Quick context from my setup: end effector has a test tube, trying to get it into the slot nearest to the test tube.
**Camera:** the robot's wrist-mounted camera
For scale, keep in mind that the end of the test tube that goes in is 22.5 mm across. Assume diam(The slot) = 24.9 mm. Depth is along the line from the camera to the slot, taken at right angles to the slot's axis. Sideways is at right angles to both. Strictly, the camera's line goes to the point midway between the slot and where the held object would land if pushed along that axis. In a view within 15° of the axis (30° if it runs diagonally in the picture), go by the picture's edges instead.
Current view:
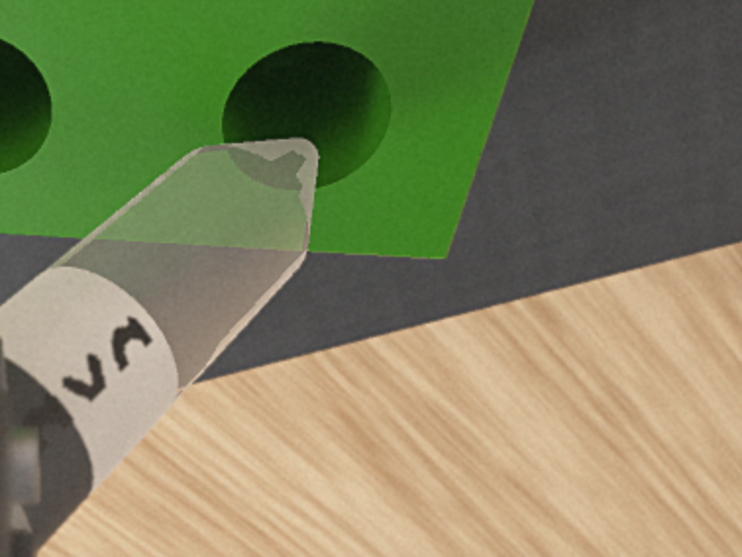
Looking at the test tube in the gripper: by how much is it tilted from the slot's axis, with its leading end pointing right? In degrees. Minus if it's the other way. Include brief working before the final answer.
Leading end at (301, 155)
50 mm back along its center line: (110, 335)
If it were straight, that would be at (339, 377)
The difference has a component of 219.3 px left
At about 8.68 px/mm, that's 219.3 / 8.68 = 25.3 mm
Its tail end leans asin(25.3 / 50) = 30° that way, so its leading end points right
Answer: 30
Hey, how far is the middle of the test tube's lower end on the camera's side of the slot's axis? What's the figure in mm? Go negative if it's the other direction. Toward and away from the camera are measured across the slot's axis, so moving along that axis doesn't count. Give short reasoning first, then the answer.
Leading end at (301, 155), slot at (304, 120)
Gap along the axis ≈ 4.2 mm
Pushed straight in, it lands at (298, 141)
Its miss has a component of 19.7 px away from the camera
Scale that way ≈ 5.74 px/mm
Offset = 19.7 / 5.74 = 3.4 mm
Answer: -3.4
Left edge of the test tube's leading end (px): (284, 155)
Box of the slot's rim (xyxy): [221, 41, 390, 190]
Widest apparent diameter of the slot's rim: 173 px
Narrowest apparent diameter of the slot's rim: 144 px
